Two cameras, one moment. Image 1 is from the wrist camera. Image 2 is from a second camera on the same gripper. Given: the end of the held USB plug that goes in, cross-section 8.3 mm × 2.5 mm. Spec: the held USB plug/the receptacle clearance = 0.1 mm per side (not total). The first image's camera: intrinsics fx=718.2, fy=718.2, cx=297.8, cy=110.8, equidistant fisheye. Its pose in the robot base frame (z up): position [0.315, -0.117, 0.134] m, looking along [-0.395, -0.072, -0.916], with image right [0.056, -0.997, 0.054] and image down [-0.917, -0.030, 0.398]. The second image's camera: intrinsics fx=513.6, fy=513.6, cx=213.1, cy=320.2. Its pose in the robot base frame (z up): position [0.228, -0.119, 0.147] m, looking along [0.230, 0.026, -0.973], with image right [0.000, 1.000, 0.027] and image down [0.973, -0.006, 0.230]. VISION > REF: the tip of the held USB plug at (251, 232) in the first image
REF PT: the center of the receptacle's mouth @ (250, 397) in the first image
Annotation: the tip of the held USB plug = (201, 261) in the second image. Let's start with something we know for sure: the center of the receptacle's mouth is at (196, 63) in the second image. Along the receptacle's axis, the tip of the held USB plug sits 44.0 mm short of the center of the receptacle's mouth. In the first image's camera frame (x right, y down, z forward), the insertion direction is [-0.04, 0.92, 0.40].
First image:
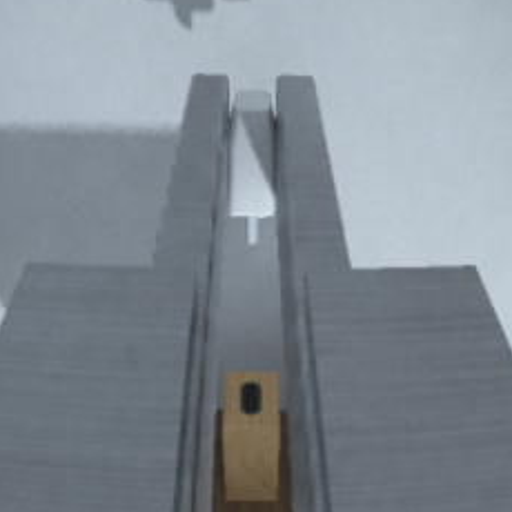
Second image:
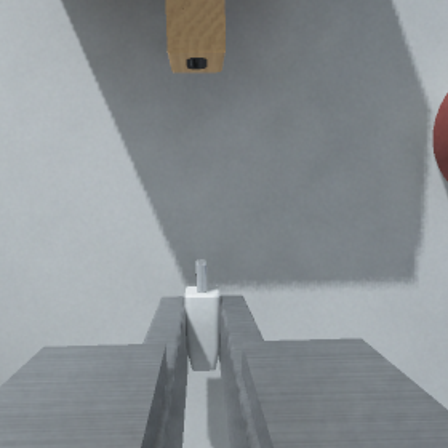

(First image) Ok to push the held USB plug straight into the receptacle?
Yes. It's lined up and straight, so guide it straight in.

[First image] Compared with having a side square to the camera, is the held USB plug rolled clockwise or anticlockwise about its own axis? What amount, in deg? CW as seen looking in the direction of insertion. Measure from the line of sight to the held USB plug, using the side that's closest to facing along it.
0 degrees
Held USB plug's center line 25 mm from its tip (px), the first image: (252, 107)
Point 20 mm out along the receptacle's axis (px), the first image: (250, 330)
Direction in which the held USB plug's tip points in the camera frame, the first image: [-0.04, 0.92, 0.39]
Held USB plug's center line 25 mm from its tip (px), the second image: (203, 359)
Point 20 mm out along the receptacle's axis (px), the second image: (199, 157)
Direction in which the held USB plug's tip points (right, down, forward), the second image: [-0.02, -0.97, -0.24]
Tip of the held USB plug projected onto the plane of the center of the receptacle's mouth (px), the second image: (196, 63)
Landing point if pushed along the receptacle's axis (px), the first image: (251, 397)
